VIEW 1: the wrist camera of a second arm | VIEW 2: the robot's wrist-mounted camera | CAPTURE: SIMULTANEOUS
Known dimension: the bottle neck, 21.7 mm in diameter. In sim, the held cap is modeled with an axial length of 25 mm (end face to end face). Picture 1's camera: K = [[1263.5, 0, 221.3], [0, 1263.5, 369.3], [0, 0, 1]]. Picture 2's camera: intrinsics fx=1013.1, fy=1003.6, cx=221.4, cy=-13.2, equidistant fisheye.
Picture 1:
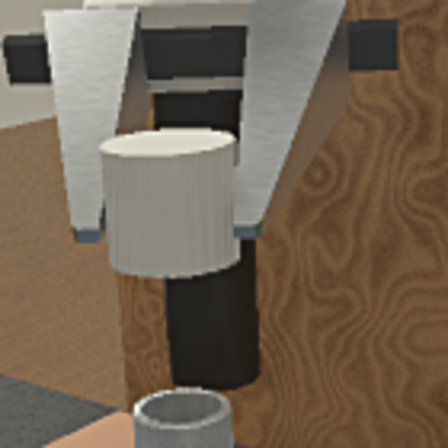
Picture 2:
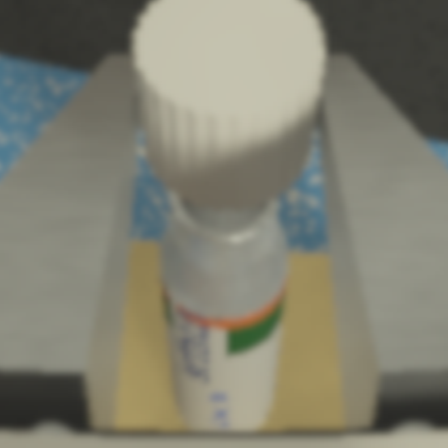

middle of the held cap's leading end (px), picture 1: (174, 258)
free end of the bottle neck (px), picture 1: (181, 406)
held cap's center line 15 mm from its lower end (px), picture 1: (170, 190)
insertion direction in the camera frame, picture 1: [0.05, 0.93, 0.36]
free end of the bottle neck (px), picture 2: (224, 193)
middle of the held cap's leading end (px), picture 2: (228, 140)
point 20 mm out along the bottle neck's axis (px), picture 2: (224, 134)
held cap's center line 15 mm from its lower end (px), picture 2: (228, 84)
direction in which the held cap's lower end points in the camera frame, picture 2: [0.00, 0.70, 0.71]
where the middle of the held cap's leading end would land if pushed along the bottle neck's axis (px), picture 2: (227, 233)
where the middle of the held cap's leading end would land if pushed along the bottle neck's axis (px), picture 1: (183, 390)

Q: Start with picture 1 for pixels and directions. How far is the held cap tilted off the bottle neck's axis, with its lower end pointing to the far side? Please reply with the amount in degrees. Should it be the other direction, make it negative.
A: 0.0

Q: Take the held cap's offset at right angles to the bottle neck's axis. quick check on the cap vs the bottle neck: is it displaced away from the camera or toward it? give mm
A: away from the camera, 9.2 mm

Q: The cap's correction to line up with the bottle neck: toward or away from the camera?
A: Toward

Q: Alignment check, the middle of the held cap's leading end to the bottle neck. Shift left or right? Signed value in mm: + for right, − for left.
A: -0.8
